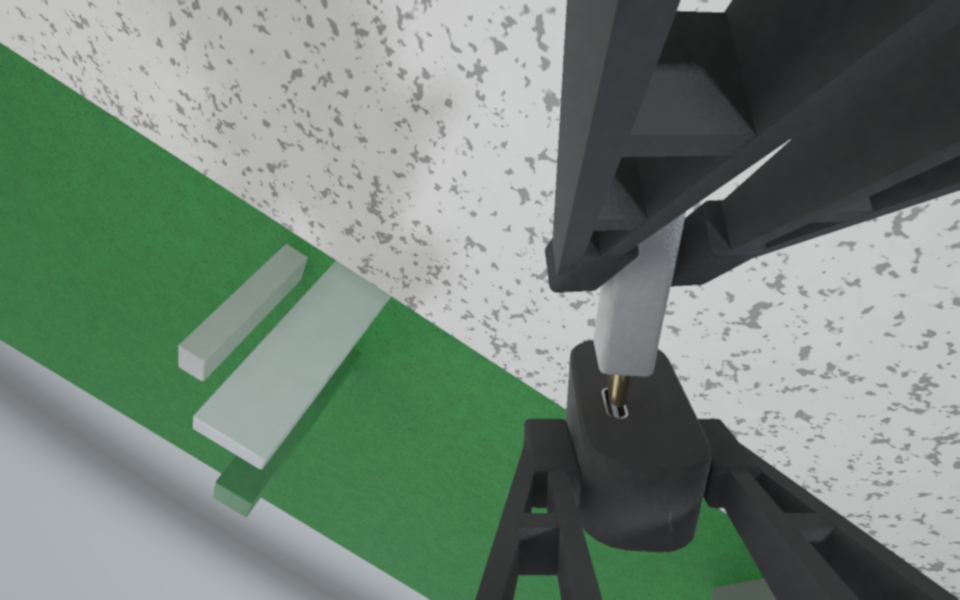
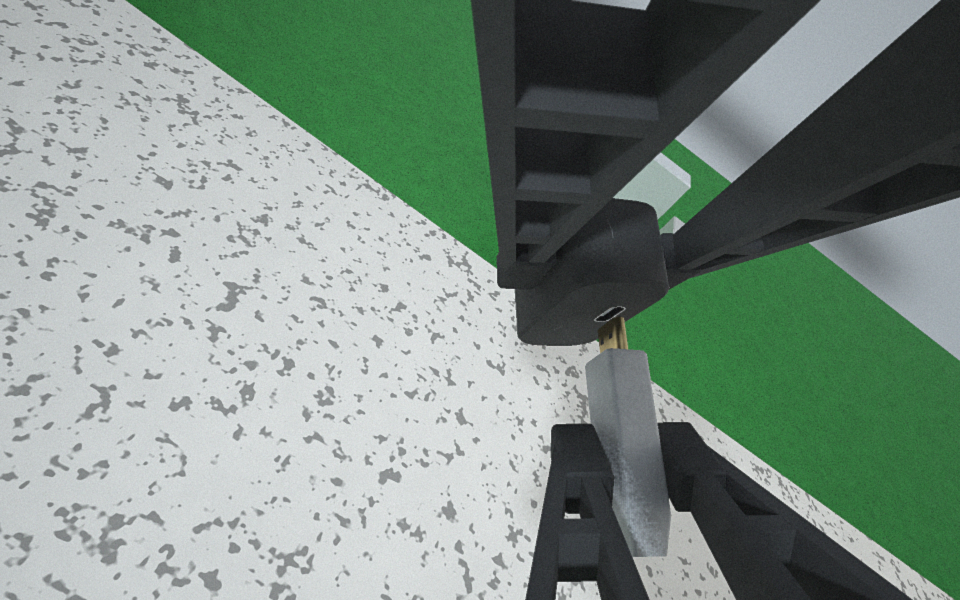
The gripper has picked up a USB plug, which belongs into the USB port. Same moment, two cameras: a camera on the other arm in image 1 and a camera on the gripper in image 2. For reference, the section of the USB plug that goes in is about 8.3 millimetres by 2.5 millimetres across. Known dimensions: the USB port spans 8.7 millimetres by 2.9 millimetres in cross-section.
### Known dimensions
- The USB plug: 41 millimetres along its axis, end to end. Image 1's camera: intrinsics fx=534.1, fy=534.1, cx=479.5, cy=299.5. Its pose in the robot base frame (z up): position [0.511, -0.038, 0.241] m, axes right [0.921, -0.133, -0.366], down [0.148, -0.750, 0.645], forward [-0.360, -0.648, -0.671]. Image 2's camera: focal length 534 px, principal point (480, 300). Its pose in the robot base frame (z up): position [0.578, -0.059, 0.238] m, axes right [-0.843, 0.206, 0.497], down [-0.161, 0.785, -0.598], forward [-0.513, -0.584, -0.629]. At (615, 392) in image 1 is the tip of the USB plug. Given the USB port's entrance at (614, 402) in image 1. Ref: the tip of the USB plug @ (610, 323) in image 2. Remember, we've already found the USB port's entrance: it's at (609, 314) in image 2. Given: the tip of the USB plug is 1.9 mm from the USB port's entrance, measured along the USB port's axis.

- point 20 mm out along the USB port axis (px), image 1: (626, 294)
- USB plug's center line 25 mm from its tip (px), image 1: (638, 256)
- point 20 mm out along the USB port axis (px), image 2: (622, 416)
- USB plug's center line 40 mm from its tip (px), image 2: (638, 547)
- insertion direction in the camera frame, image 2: [-0.03, -0.94, 0.35]
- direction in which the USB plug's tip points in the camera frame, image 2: [-0.02, -0.91, 0.41]
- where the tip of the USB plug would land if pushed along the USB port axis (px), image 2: (609, 314)
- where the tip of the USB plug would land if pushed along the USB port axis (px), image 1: (614, 402)

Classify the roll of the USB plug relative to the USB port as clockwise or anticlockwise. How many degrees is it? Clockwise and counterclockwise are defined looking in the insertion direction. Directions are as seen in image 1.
0.0°

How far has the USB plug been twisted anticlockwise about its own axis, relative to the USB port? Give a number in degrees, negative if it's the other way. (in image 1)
0.0

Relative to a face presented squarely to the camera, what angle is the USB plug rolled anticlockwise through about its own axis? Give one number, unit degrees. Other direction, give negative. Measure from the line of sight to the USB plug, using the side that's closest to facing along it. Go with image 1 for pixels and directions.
13.4

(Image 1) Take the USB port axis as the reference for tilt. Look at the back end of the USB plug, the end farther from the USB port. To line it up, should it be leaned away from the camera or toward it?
Away

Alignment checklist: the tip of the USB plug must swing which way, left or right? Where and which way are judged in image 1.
right

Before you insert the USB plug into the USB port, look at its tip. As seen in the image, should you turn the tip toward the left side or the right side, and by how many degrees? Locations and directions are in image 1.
The right side, 2.7 degrees

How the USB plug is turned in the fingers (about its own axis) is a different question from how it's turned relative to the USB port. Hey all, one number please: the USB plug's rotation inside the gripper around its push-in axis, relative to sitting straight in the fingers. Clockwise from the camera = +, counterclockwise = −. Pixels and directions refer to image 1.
14.2°
